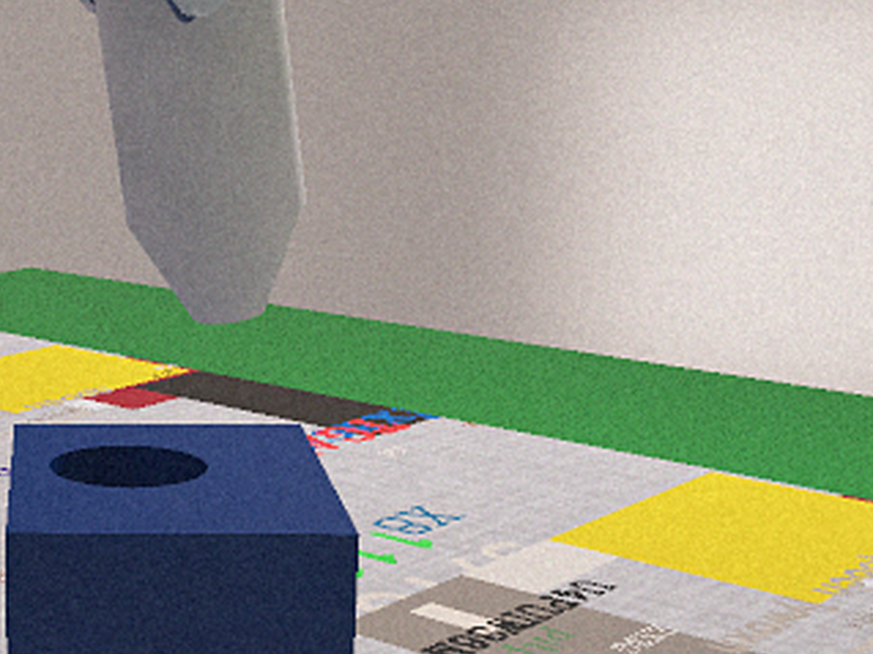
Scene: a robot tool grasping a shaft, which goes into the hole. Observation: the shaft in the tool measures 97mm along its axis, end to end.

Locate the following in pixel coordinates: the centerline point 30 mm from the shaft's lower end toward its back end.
(199, 88)

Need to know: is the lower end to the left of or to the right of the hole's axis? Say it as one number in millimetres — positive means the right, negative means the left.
14

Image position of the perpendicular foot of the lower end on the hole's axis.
(129, 279)

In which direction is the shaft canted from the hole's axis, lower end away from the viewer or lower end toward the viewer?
away

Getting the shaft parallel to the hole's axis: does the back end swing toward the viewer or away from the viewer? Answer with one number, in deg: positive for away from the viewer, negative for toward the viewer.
6.1

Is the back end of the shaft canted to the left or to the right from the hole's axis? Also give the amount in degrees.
left, 8.4 degrees

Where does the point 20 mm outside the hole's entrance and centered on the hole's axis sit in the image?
(129, 335)

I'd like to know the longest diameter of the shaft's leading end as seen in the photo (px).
73 px

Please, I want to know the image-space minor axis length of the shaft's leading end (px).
21 px

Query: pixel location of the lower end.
(228, 312)

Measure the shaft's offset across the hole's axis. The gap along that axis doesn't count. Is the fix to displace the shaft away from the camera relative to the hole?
Yes

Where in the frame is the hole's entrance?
(127, 465)

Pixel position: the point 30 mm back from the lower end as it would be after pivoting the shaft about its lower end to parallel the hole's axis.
(234, 82)
